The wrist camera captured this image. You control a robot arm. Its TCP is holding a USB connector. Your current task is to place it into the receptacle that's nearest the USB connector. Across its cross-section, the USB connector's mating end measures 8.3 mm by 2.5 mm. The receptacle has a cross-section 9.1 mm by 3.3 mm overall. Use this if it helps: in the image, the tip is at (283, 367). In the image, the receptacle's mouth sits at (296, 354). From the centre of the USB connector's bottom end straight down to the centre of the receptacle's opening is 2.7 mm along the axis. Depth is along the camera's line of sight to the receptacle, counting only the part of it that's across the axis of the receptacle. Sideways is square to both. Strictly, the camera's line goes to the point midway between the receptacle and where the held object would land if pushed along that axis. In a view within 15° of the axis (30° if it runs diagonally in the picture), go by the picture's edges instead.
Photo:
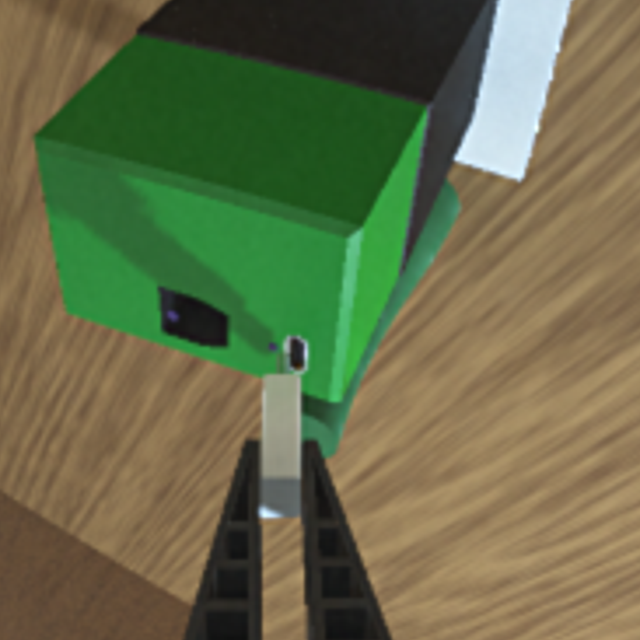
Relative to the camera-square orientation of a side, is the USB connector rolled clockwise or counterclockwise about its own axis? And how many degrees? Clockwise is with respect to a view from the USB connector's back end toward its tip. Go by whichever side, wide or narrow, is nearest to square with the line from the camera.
Can't tell exactly from this view: somewhere between 14° clockwise and 16° counterclockwise. A closer look or another angle would help.

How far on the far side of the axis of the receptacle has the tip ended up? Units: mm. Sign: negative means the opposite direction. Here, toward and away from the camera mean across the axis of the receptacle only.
1.8

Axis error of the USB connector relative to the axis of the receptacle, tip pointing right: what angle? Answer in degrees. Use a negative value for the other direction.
-18

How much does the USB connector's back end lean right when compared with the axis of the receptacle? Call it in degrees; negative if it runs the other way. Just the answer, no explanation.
18

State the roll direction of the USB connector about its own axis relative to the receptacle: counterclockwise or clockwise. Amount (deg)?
Can't tell exactly from this view: somewhere between 16° clockwise and 14° counterclockwise. A closer look or another angle would help.

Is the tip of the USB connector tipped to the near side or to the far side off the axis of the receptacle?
Far side

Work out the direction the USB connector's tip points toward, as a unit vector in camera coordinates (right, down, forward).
[-0.04, -0.71, 0.70]

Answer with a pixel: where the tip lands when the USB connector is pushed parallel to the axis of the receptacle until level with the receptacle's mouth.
(288, 357)
